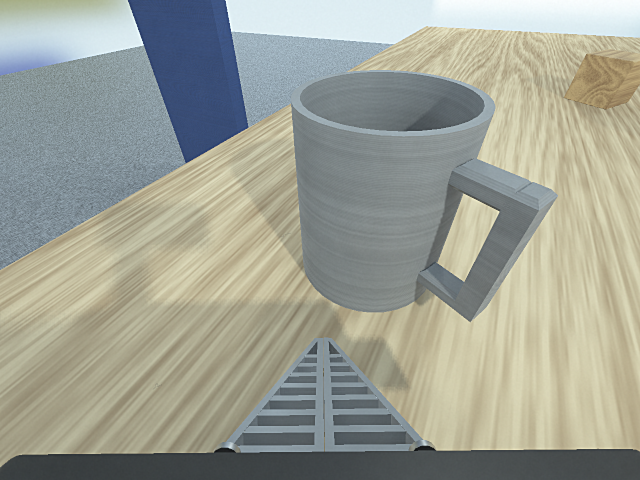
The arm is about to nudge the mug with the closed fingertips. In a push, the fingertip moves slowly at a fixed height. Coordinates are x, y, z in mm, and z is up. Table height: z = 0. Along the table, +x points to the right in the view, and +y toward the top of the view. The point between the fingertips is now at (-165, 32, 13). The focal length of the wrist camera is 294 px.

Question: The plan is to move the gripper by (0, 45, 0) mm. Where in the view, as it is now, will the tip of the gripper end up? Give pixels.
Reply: (323, 266)

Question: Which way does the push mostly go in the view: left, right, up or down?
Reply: up

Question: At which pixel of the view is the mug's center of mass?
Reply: (382, 210)

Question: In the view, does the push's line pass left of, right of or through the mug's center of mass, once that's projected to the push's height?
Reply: Left of it

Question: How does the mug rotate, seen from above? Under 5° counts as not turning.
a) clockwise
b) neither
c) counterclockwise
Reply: a

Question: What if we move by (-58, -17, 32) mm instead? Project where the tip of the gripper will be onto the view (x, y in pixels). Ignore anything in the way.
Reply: (128, 351)

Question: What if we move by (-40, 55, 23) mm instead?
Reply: (241, 220)

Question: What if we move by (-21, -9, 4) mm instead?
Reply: (268, 366)
